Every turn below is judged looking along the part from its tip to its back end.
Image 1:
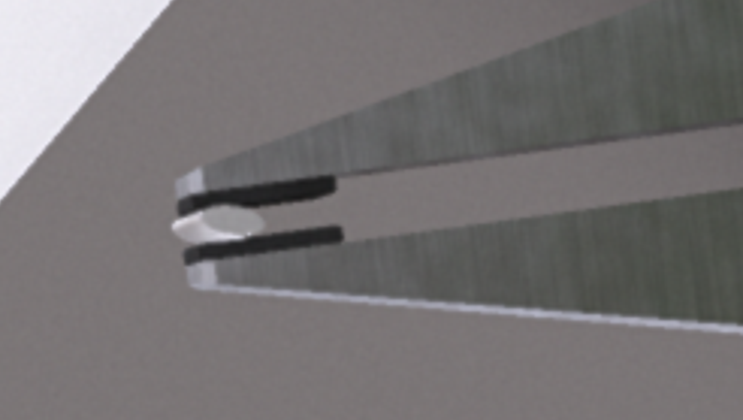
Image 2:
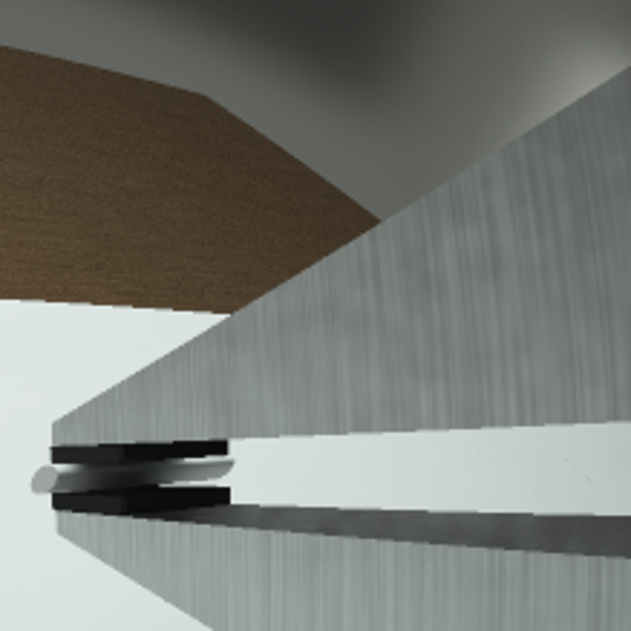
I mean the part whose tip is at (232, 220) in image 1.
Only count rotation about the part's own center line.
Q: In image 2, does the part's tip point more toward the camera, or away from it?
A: away

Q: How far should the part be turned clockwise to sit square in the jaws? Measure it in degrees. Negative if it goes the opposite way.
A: -16

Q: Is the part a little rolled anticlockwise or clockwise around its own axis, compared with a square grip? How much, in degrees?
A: clockwise, 16°
